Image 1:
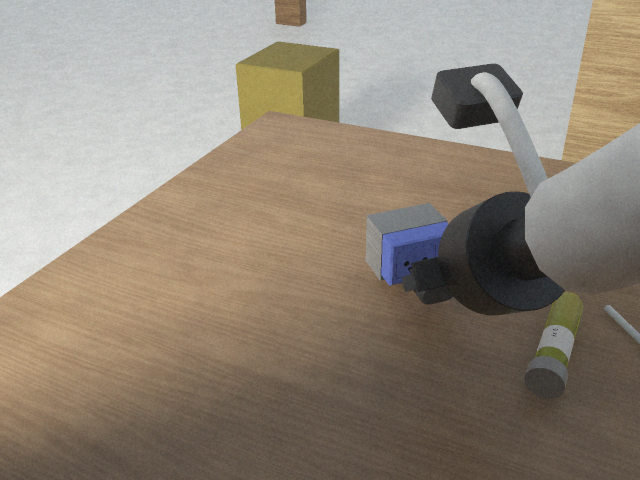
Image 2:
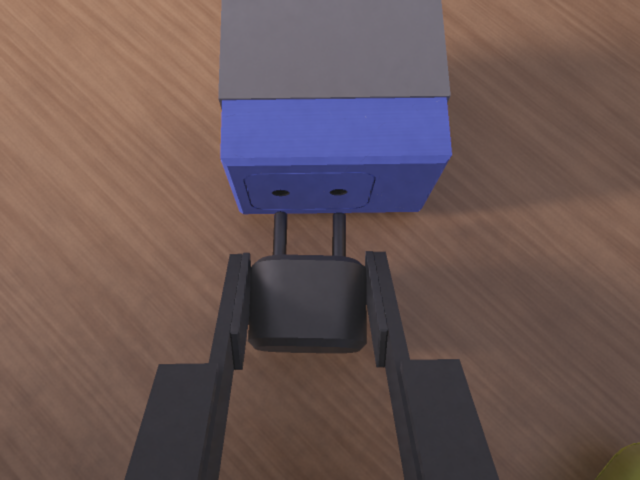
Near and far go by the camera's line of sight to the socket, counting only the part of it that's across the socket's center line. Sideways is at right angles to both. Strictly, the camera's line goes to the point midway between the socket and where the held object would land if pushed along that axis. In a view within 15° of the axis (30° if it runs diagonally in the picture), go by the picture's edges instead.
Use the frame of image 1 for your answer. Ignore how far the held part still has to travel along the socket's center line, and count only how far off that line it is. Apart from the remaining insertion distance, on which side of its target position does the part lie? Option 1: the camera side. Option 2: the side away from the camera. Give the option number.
2
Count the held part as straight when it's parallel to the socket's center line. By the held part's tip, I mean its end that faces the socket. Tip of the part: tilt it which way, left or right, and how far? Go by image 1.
2° to the left
